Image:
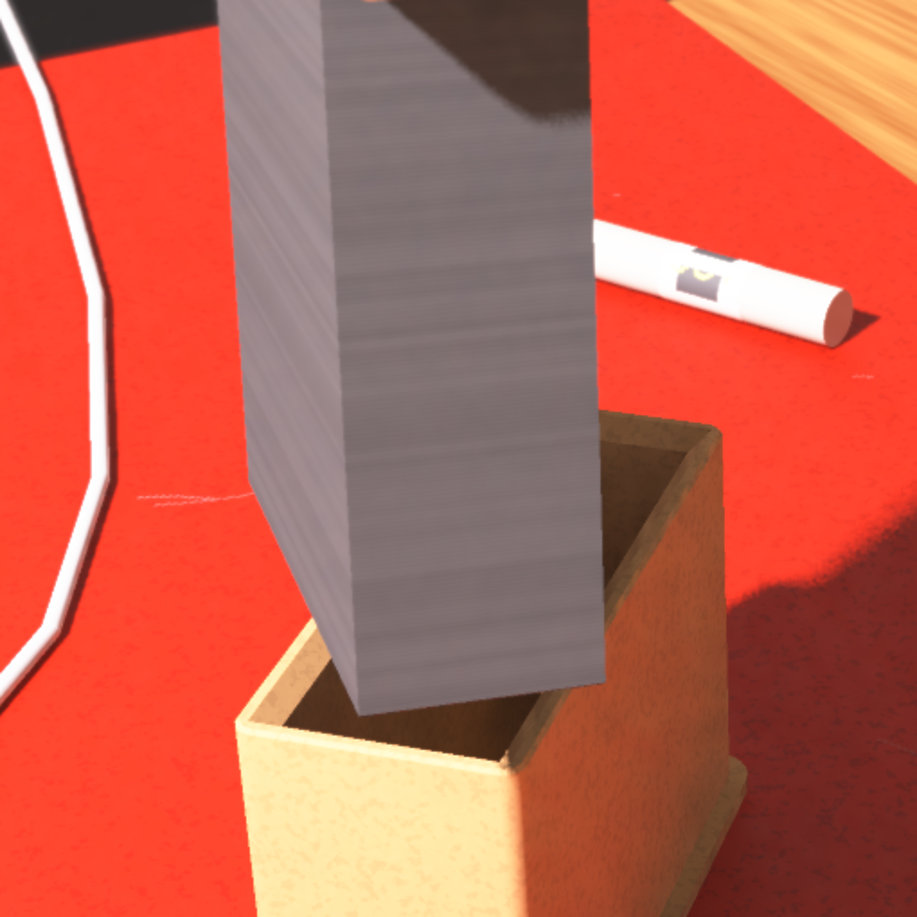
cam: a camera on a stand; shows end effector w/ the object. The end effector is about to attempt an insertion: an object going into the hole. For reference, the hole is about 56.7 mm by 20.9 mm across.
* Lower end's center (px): (413, 576)
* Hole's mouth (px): (496, 564)
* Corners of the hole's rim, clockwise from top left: (497, 409), (687, 435), (496, 747), (277, 712)
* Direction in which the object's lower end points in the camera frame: [0.00, 0.94, 0.34]
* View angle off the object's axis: 68°
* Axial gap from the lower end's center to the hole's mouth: 12.4 mm
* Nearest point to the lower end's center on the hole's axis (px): (489, 453)
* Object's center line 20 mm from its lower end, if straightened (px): (397, 379)
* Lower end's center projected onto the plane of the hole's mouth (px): (422, 690)

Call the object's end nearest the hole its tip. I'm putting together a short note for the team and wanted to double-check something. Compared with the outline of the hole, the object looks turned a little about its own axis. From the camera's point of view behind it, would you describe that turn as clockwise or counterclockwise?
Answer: Counterclockwise

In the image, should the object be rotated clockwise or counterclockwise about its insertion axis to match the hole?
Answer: clockwise

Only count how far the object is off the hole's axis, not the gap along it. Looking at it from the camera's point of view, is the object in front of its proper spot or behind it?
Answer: front

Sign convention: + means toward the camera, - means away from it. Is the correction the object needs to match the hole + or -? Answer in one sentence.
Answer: The correction is -.

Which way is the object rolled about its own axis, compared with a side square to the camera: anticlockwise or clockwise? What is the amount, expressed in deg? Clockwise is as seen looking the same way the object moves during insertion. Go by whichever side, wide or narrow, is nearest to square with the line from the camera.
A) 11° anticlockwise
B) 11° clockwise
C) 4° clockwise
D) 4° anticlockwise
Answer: A

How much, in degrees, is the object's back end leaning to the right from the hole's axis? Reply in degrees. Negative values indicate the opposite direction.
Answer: +2

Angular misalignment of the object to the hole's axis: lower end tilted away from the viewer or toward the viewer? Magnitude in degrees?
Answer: 10° toward

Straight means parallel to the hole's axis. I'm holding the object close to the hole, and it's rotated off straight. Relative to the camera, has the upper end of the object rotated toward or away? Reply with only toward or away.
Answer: away

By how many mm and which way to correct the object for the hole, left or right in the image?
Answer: 7.7 mm right

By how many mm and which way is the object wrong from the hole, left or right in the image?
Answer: 7.7 mm left
